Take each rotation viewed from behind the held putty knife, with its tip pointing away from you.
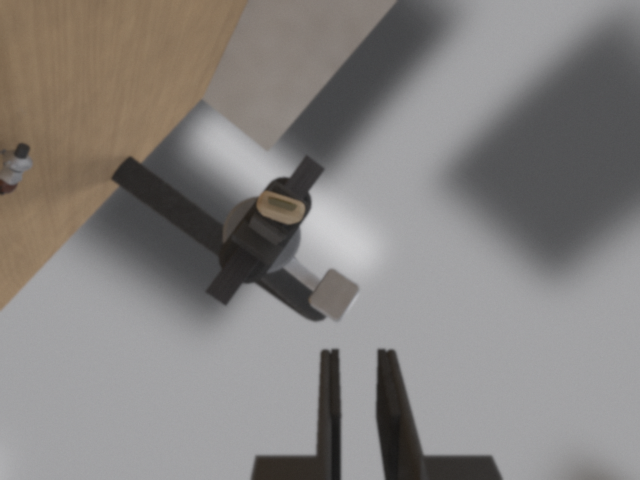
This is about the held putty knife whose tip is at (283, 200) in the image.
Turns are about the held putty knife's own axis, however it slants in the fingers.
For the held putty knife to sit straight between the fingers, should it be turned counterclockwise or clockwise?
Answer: Counterclockwise
